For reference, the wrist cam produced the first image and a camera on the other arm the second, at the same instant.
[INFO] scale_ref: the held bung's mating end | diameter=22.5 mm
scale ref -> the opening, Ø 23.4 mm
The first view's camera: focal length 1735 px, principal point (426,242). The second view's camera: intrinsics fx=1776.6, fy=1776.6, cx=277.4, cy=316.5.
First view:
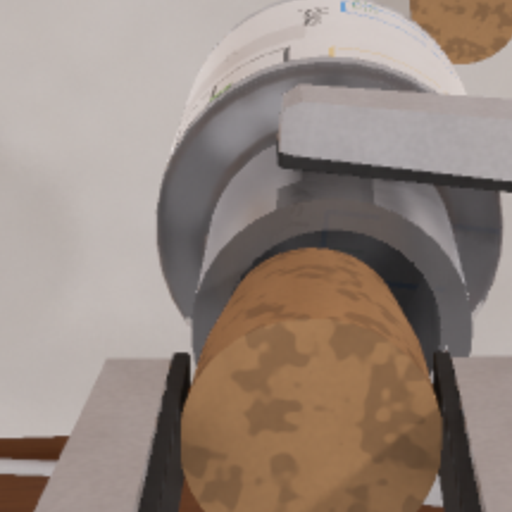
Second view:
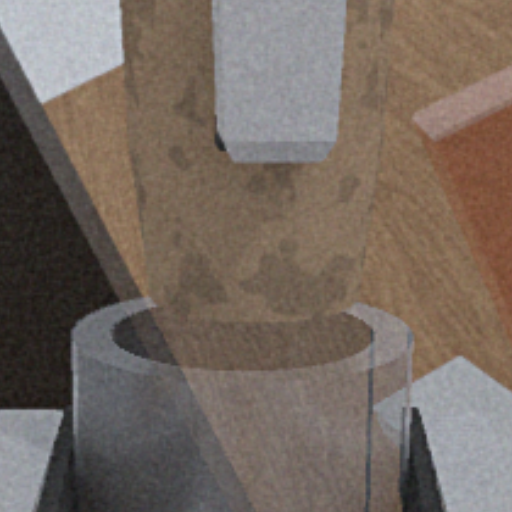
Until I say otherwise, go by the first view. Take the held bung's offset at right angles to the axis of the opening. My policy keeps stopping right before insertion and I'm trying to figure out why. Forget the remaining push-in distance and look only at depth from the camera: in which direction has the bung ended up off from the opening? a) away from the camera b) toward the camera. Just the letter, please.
b
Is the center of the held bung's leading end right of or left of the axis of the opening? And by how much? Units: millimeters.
2 mm left
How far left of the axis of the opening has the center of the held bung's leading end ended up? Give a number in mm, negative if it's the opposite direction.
2
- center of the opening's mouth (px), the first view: (332,333)
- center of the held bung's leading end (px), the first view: (312,332)
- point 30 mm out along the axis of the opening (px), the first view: (334,449)
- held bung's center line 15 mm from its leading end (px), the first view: (312,386)
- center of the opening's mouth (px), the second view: (242,332)
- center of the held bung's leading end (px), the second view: (254,294)
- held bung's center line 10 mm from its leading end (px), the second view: (255,185)
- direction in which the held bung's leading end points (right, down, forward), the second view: [-0.01, 0.96, 0.27]
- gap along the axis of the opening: 3 mm
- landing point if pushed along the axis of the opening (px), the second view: (254,325)
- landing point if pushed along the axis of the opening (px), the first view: (313,323)
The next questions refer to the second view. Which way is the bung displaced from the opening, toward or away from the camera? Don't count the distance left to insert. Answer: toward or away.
away
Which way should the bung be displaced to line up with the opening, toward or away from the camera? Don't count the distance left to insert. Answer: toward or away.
toward
